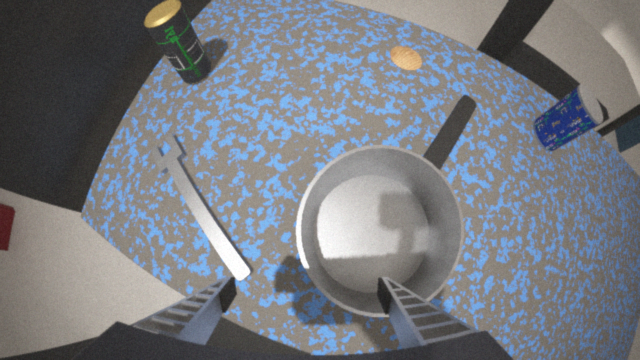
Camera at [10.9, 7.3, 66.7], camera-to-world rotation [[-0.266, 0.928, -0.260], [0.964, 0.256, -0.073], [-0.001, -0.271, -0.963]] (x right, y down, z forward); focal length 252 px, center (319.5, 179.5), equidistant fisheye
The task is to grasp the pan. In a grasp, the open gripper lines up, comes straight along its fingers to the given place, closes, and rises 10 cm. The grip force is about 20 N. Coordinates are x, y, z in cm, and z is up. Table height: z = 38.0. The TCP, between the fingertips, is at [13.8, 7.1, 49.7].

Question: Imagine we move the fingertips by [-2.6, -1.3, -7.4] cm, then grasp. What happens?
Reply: It swings in the fingers, since they grip too far from its center of mass.
